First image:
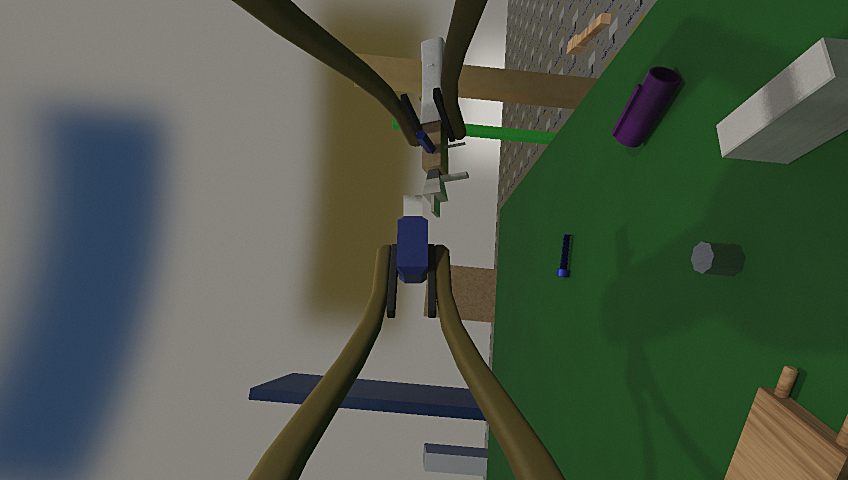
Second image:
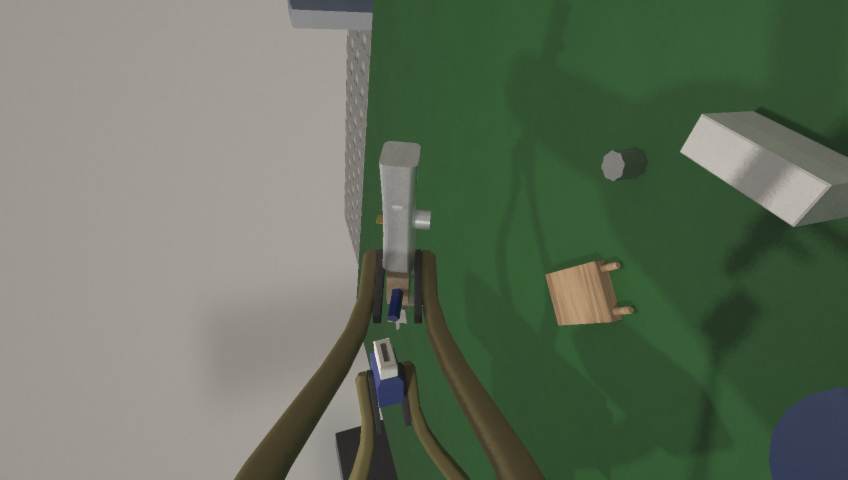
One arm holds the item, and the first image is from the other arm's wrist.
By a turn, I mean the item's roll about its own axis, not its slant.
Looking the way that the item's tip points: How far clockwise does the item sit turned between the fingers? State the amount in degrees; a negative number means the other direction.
5
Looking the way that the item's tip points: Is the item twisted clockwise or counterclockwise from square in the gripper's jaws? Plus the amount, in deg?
Clockwise, 5 deg
